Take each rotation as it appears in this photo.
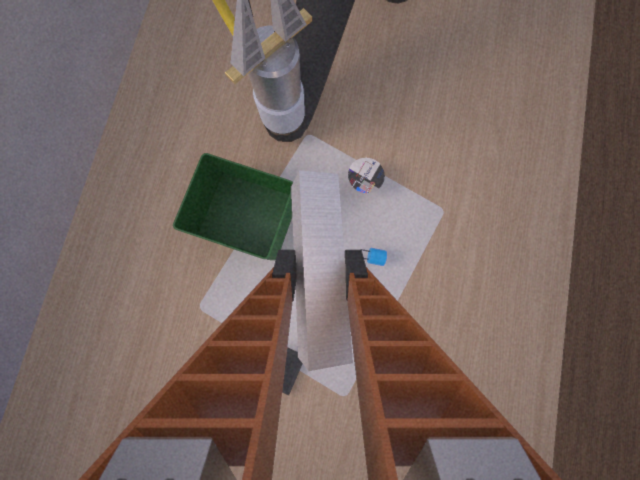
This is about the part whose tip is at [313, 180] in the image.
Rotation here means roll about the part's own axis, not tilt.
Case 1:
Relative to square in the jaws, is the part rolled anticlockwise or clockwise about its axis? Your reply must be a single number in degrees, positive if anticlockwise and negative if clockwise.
-18
